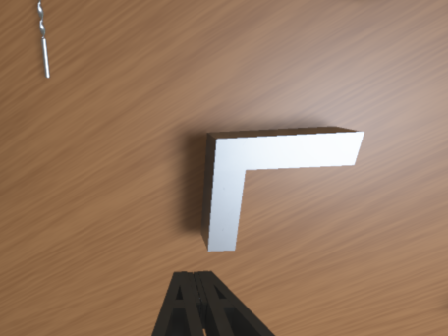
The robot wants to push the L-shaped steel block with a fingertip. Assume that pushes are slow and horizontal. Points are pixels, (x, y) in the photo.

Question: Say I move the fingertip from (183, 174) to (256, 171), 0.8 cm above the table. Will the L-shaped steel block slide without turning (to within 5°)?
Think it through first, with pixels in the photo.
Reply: In the photo, it goes mostly right.
The center of mass is at (252, 173). Projected to the push's height, it's at (248, 170).
The push's line passes through the center of mass.
Pushing right, through the center of mass, slides it with almost no turn.
Answer: Yes
